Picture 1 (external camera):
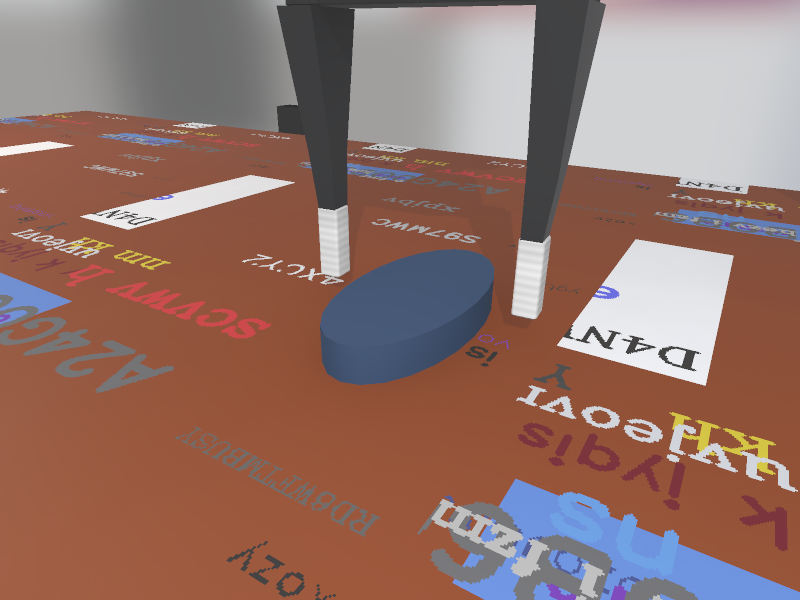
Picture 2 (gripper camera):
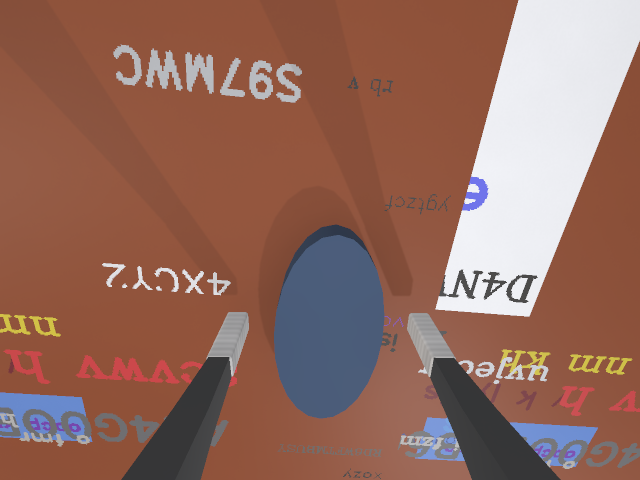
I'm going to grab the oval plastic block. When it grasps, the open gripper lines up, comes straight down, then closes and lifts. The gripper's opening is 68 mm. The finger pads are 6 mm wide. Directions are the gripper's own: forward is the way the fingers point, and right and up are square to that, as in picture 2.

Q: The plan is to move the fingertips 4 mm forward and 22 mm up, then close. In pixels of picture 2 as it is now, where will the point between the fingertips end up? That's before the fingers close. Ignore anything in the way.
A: (328, 270)

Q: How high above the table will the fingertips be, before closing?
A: 6 mm

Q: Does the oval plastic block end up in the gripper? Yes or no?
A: Yes
